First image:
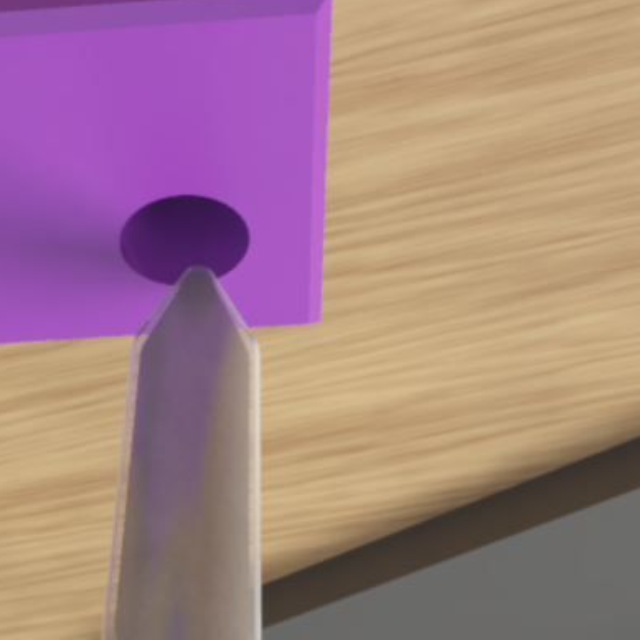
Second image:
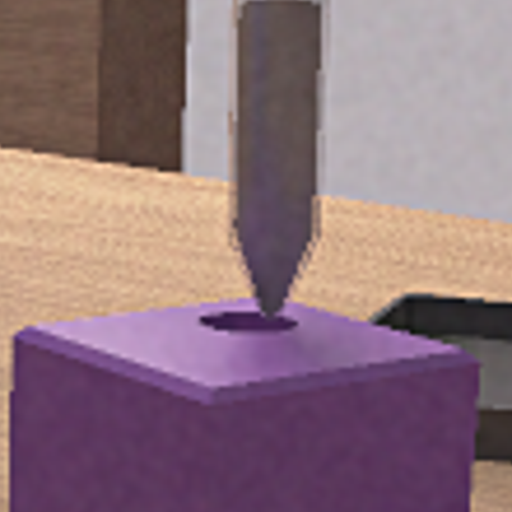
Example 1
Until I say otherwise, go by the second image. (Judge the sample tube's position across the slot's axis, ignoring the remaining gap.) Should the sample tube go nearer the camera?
Yes
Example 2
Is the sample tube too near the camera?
No
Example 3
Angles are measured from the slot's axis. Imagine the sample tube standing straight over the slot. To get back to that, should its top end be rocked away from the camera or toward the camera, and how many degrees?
Away from the camera, 7 degrees.
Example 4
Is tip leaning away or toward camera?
away
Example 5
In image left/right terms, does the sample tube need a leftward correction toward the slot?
Yes
